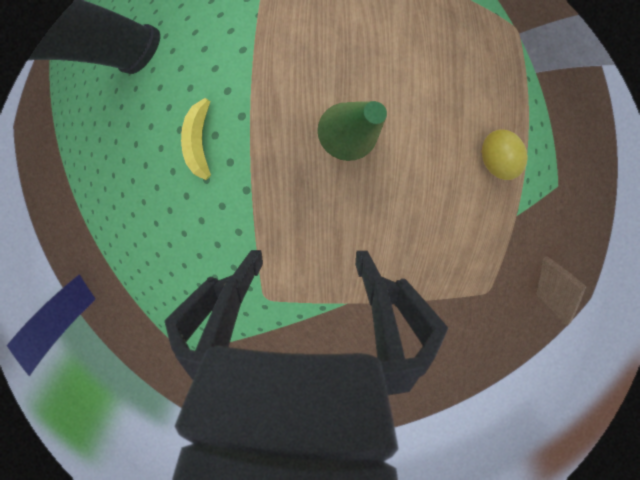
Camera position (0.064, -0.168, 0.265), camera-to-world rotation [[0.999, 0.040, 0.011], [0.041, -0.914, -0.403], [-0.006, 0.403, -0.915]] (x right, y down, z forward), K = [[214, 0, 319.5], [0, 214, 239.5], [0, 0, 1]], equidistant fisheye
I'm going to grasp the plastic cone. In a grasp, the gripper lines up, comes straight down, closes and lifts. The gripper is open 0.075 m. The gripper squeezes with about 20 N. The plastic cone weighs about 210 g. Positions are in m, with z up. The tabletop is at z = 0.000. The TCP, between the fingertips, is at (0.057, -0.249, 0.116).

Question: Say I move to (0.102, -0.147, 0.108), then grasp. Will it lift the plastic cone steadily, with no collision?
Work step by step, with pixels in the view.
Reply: Open fingertips: (323, 124) and (422, 133)
Their height above the table: 0.108 m
Way in: clear.
The fingers overlap it by 0.026 m from their tips.
Width at the pads: 0.025 m
Once gripped, the pads press on it about 15° from head-on.
Weight: about 210 g
Center of mass: (353, 127), 0.006 m horizontally from the middle of where it's gripped
The pads can hold that.
Answer: Yes

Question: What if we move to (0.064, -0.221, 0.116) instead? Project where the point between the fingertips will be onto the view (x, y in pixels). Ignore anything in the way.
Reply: (318, 224)

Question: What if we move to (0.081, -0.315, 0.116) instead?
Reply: (332, 318)
